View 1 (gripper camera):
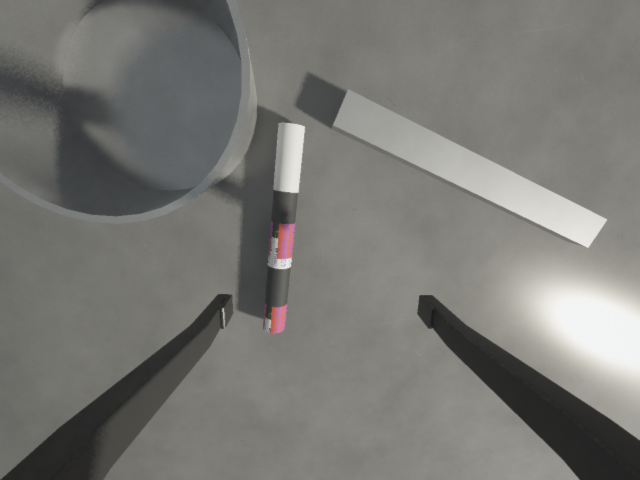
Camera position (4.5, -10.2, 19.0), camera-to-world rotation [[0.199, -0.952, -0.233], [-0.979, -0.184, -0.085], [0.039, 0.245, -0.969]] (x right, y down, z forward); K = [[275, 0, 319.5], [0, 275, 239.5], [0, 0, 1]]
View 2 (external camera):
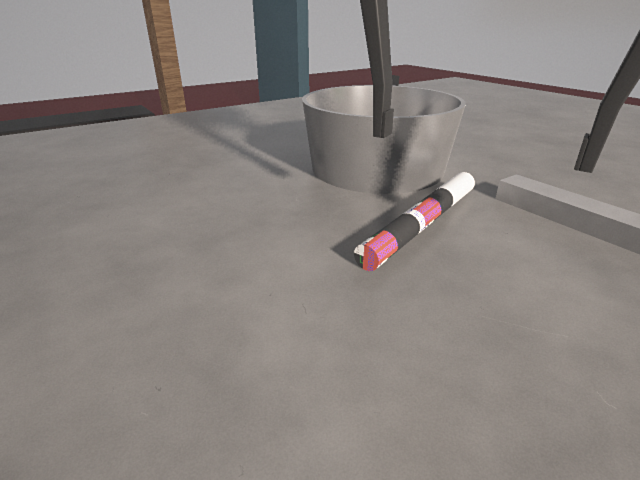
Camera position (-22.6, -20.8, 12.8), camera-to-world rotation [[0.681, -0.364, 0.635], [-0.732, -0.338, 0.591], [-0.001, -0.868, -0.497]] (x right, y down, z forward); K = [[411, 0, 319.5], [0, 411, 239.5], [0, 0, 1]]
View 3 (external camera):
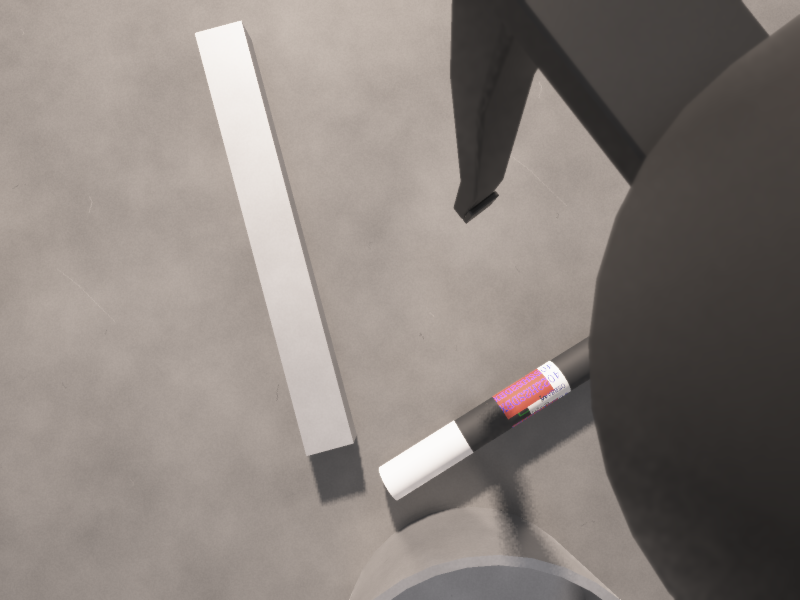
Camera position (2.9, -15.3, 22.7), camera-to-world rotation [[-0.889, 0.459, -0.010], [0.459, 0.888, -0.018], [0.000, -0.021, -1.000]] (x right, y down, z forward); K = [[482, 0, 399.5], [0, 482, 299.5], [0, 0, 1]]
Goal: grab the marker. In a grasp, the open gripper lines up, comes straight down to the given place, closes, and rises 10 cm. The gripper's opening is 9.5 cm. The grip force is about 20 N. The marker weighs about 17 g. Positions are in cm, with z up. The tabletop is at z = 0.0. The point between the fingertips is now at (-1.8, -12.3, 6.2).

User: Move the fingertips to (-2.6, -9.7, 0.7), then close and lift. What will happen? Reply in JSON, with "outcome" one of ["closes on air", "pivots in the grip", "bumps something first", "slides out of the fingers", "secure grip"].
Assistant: {"outcome": "secure grip"}
